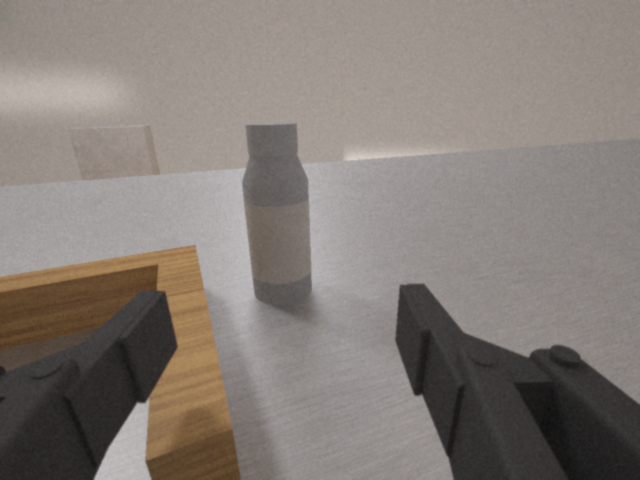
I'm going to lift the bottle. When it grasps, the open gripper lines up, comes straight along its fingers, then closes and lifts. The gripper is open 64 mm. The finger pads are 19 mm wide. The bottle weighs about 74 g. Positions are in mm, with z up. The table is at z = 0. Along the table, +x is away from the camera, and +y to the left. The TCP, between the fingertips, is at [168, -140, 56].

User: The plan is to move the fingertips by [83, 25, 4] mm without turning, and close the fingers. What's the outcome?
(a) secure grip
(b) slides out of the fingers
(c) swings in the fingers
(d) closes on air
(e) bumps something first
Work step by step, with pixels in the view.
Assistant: Open fingertips: [190, 218] and [314, 215]
Their height above the table: 60 mm
Way in: clear.
Between the pads: nothing. They close 8 mm short of it.
Answer: d
